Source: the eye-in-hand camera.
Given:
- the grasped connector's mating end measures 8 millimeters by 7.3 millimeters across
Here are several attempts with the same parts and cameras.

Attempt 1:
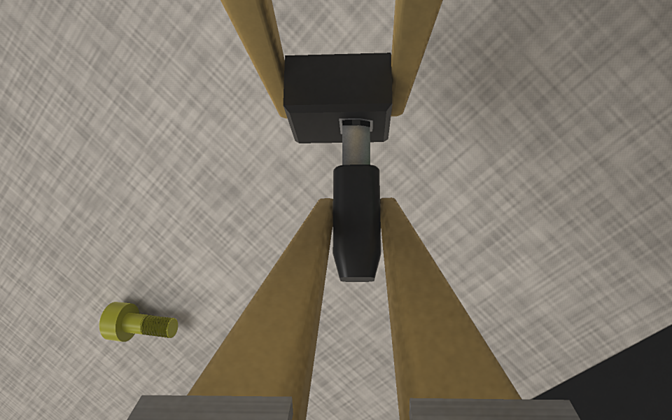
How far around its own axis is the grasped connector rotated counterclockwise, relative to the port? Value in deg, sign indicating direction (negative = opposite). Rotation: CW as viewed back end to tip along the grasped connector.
0.0
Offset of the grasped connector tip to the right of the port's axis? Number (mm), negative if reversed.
0.0
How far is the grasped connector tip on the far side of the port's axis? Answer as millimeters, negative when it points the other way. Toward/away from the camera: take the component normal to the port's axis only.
0.0
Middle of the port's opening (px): [356, 126]

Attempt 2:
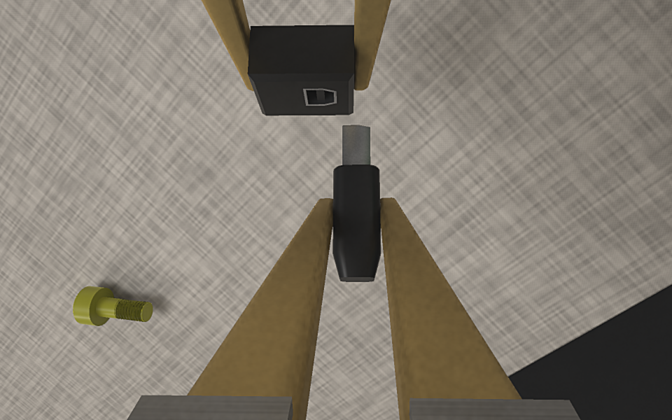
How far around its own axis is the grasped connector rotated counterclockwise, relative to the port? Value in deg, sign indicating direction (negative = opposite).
1.7
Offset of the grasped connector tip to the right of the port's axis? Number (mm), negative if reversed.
9.9
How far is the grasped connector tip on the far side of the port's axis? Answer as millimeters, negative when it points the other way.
-0.7
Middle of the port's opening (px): [320, 97]

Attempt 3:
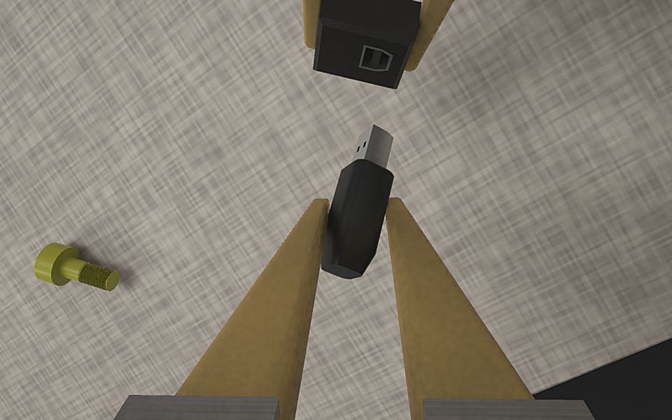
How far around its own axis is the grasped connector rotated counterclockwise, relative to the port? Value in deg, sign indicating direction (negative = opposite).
-20.0
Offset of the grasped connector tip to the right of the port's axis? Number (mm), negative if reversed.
4.6
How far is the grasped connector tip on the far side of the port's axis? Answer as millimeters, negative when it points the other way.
0.4
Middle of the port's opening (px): [375, 59]

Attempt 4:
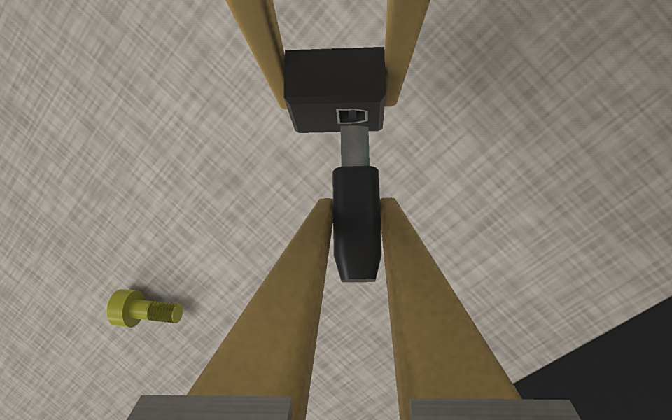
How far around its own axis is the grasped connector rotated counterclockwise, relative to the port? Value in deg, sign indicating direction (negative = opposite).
0.0
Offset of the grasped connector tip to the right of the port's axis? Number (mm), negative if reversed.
0.6
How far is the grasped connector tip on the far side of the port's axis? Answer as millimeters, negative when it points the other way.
-8.3
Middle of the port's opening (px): [352, 116]

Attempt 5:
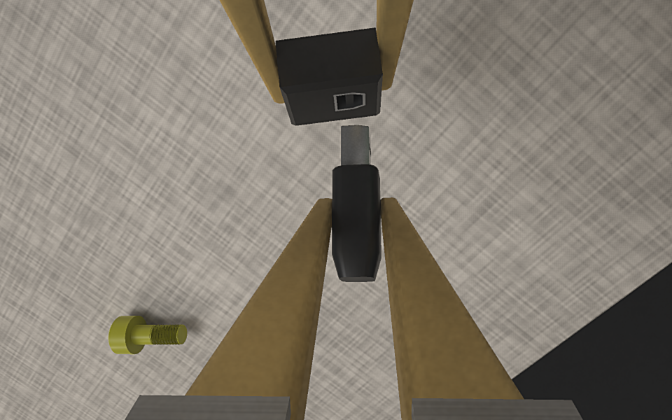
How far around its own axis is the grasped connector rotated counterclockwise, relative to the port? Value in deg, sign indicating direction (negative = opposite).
5.3
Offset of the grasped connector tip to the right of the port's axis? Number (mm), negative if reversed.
0.7
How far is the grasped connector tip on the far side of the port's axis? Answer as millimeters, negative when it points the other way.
-4.0
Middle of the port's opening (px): [349, 101]
